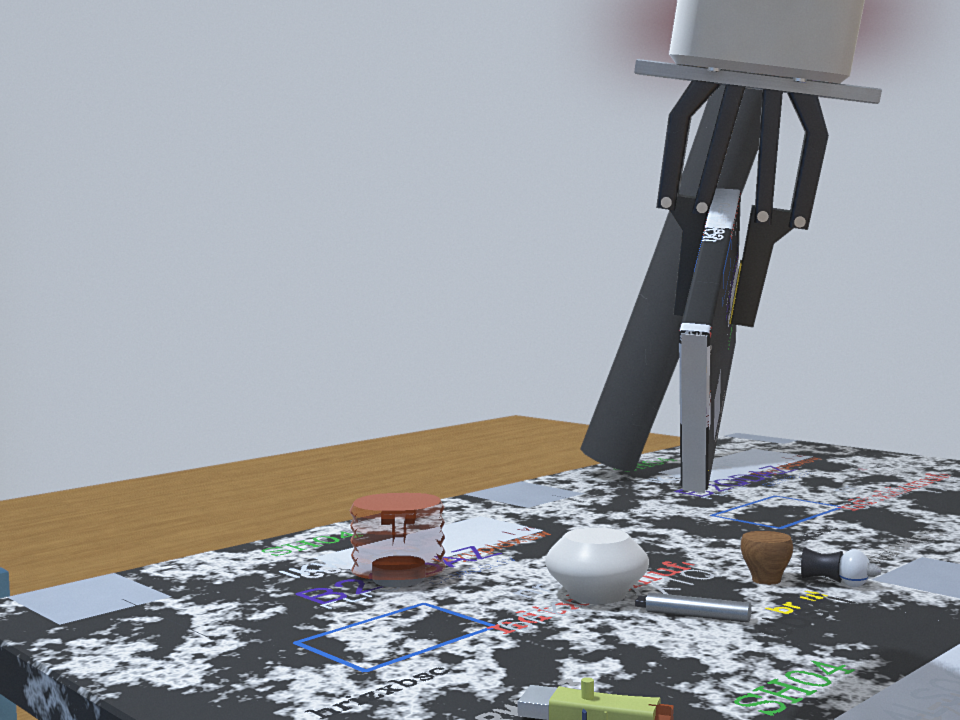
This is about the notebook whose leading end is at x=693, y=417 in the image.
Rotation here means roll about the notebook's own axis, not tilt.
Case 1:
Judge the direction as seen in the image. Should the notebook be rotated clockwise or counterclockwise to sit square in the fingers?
clockwise

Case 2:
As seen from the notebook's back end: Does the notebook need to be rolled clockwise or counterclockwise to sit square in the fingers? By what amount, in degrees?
counterclockwise, 7 degrees
